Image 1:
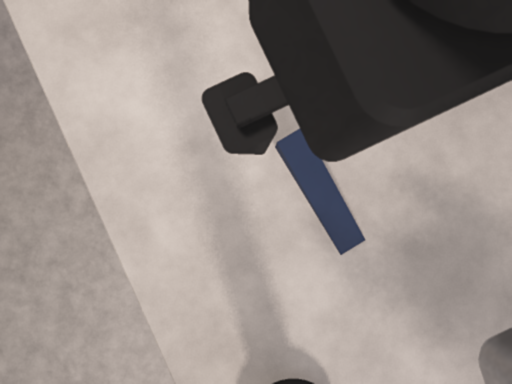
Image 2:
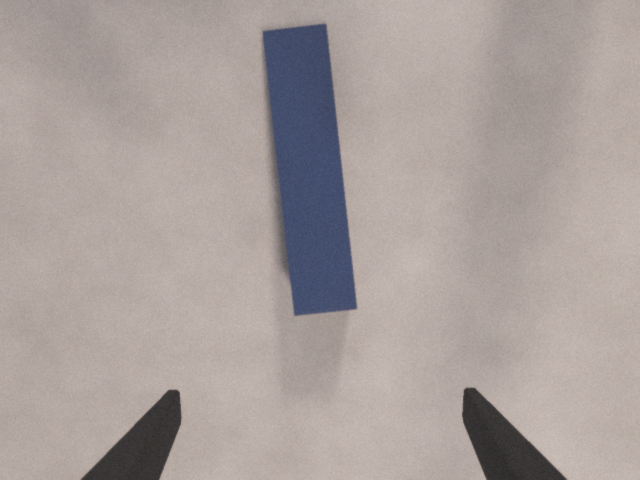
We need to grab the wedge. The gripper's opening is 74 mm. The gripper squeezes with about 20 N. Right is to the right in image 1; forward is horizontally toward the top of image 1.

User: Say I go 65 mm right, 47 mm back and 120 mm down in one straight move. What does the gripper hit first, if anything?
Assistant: The wedge
